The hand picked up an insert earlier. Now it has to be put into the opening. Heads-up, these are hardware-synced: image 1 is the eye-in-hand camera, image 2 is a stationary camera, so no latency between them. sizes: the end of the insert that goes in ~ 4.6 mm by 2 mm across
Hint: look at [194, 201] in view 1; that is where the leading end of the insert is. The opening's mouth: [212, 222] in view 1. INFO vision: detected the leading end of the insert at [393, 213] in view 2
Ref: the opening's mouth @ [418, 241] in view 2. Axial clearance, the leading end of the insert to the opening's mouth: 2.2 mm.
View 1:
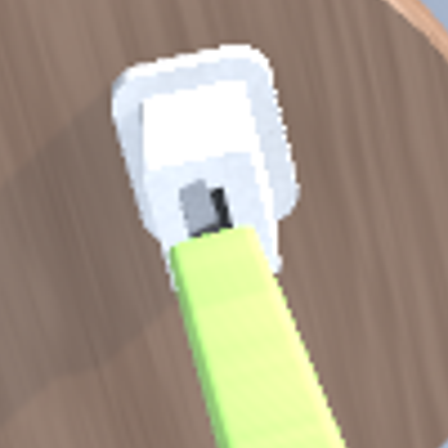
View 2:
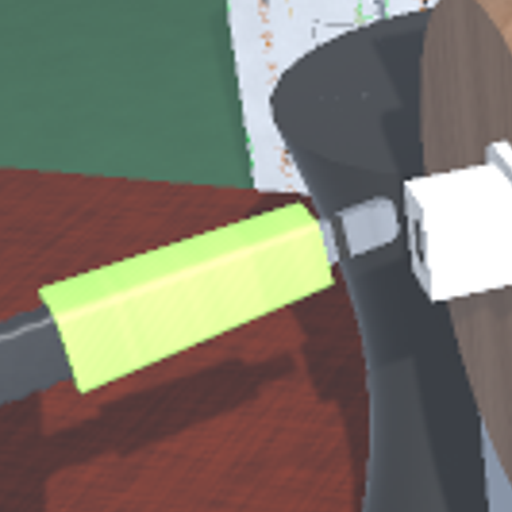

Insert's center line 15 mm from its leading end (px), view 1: [239, 337]
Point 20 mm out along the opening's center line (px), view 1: [227, 392]
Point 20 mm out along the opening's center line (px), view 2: [227, 282]
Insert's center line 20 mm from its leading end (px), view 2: [211, 283]
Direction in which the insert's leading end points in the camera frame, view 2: [0.89, -0.37, 0.26]
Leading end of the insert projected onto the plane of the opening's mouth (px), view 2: [413, 209]
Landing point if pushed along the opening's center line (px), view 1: [192, 184]
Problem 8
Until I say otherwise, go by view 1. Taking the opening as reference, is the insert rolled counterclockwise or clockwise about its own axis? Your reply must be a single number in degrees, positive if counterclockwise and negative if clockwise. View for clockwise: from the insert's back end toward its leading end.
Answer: -2
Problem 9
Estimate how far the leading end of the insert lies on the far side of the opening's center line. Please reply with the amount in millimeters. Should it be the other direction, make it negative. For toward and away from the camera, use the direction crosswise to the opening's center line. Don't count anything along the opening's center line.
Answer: -3
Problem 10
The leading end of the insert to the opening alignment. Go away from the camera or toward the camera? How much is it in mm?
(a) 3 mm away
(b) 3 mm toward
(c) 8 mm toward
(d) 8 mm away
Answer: a
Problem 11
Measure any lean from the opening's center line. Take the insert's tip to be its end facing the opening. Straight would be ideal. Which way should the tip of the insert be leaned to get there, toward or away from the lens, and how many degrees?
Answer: Away from the lens, 5°
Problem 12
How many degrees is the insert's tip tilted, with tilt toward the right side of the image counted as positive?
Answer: -8°
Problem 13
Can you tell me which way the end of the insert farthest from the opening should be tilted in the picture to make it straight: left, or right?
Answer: Left
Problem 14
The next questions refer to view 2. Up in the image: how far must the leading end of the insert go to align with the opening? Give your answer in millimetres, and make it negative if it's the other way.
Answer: -3
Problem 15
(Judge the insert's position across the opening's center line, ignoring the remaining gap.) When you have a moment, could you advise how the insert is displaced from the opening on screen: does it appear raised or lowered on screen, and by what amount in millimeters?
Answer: Raised, 3 mm
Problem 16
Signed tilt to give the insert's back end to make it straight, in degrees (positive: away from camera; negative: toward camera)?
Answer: +4°
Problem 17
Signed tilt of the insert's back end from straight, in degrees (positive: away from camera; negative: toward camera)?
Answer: -4°
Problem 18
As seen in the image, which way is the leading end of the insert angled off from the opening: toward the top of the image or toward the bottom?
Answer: top
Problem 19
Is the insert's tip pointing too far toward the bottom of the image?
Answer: No
